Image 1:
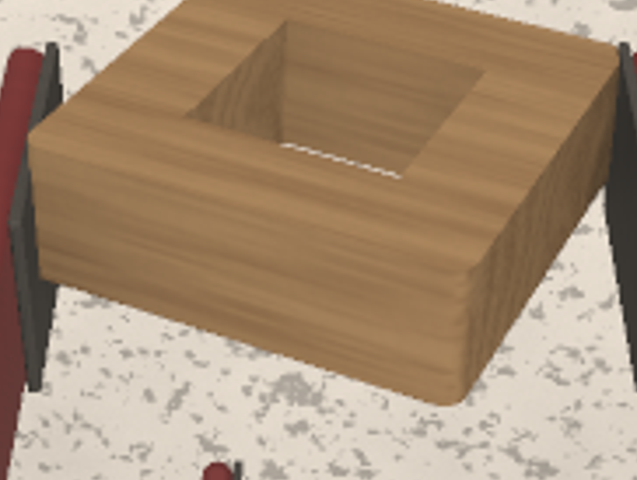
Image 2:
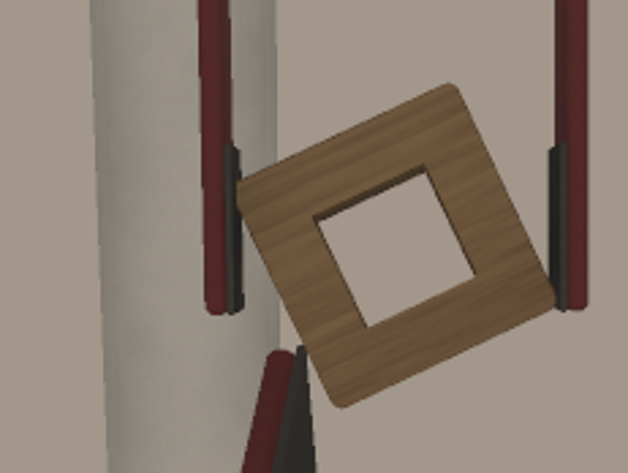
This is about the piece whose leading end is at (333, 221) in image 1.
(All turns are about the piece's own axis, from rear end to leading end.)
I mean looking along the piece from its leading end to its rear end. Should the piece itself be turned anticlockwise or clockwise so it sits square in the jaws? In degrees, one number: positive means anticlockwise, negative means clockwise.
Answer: -25

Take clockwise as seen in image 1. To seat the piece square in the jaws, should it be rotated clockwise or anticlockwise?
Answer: Anticlockwise

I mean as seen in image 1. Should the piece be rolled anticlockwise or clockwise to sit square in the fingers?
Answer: Anticlockwise

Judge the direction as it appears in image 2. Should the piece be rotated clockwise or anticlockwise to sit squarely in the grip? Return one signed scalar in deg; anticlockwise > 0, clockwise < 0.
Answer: -25
